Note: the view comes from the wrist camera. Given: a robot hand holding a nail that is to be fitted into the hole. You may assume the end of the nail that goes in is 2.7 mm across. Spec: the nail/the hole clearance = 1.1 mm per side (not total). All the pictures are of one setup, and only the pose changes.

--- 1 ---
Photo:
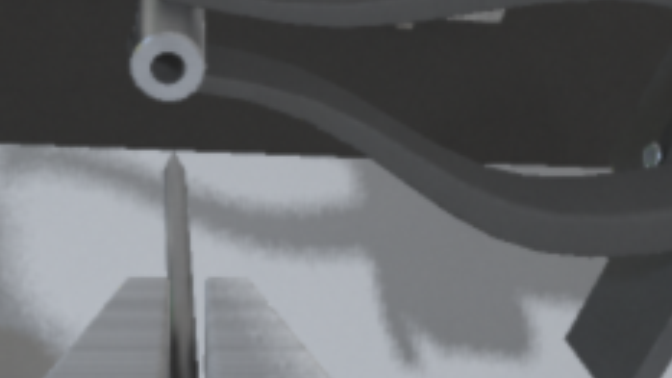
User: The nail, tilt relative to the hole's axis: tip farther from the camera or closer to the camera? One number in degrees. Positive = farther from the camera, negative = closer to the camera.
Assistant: -5

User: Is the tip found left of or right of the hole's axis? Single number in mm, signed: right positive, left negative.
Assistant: +1

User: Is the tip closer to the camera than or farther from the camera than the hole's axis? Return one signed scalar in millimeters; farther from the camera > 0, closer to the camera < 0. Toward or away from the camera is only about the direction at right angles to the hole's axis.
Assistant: +3
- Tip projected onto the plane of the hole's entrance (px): (174, 89)

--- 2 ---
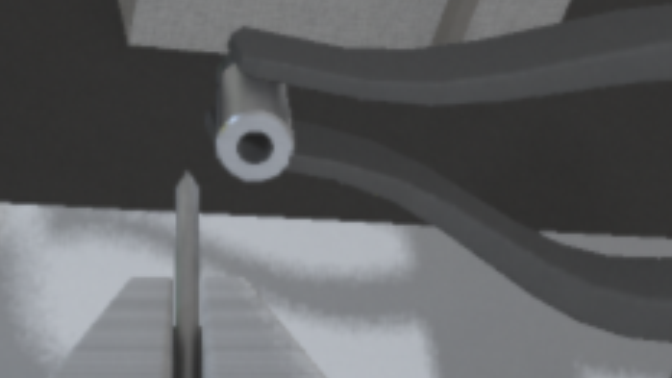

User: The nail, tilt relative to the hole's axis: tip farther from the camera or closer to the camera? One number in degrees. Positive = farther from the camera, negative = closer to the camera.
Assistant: -3

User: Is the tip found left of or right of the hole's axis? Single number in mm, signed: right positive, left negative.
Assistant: -8

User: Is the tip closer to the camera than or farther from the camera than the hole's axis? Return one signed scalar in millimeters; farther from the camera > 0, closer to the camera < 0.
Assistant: 0
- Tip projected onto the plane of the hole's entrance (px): (189, 145)

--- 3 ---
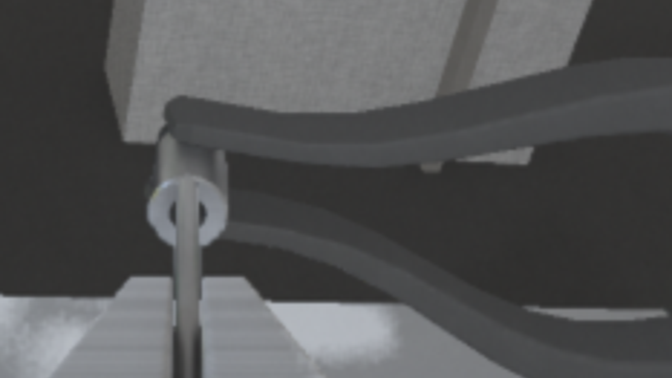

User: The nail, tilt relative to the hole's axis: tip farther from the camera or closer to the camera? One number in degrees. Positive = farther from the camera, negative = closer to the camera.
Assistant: -8

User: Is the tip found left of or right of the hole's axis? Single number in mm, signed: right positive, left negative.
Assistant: 0

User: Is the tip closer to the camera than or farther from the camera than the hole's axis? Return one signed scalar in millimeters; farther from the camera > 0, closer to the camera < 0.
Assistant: -6
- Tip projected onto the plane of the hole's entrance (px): (187, 171)

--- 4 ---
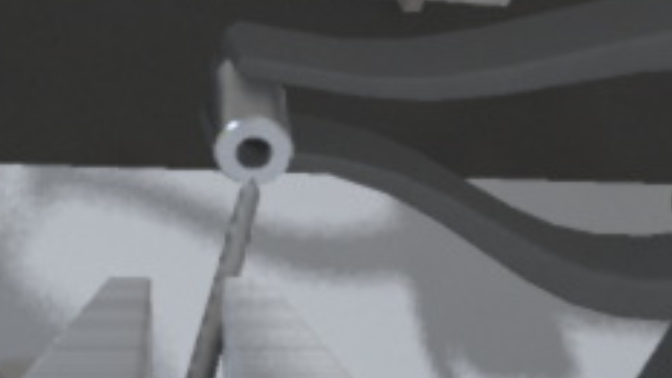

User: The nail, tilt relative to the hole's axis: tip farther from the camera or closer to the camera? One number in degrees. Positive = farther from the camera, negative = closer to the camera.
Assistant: +3

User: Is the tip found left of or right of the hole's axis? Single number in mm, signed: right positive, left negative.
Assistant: 0
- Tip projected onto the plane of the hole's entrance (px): (251, 153)

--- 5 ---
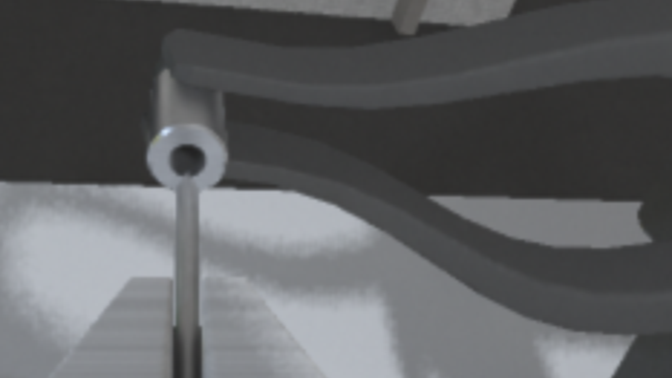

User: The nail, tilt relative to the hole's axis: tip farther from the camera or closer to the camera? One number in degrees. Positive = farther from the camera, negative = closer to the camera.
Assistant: 0

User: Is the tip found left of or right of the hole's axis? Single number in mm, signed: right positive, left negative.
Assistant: 0

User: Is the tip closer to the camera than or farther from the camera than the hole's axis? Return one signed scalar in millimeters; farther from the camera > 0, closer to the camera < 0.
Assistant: 0
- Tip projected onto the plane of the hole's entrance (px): (187, 160)

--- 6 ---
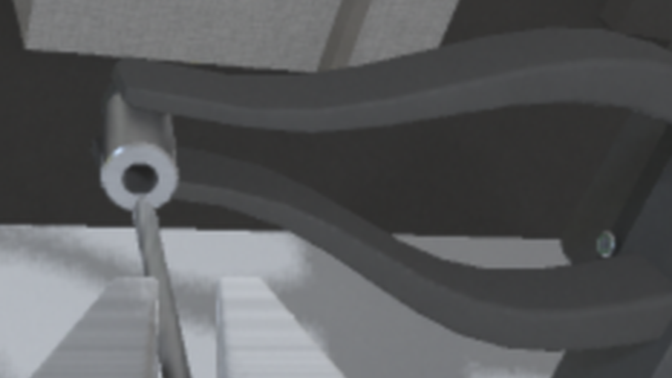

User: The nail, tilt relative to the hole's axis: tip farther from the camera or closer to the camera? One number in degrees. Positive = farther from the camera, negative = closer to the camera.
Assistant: +3

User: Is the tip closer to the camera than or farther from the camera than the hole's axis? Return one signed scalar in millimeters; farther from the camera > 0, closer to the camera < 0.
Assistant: -1
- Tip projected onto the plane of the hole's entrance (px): (139, 169)

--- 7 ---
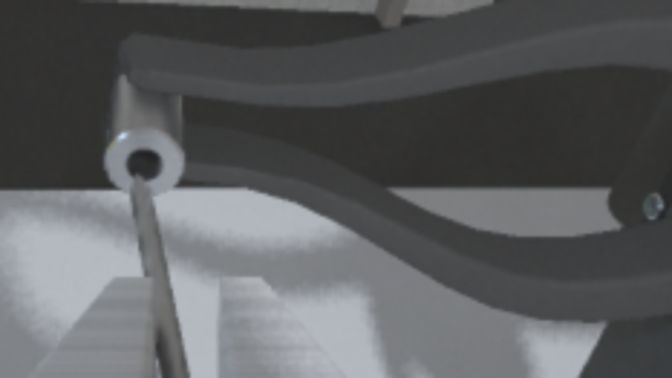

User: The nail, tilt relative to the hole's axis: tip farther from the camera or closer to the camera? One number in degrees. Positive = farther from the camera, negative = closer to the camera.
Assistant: 0

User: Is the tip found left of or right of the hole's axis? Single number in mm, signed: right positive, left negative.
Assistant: -1

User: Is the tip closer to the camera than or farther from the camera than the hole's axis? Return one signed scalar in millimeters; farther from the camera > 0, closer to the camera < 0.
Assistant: -1
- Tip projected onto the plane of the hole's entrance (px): (137, 158)

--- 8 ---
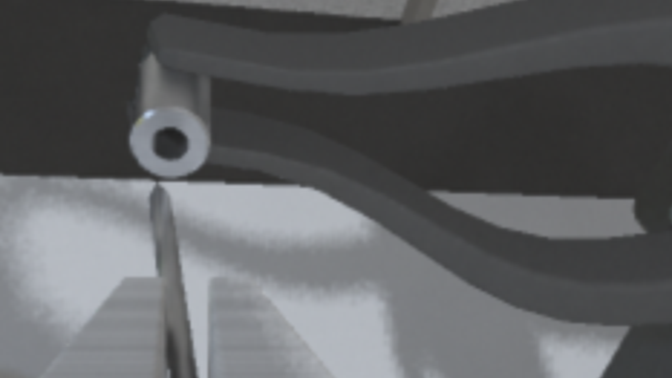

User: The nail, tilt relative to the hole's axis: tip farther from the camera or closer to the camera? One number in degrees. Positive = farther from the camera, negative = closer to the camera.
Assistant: +3

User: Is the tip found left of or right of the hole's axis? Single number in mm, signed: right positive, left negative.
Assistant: -1

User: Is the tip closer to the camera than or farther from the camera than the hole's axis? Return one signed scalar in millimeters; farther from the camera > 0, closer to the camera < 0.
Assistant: +3
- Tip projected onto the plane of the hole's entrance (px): (158, 164)
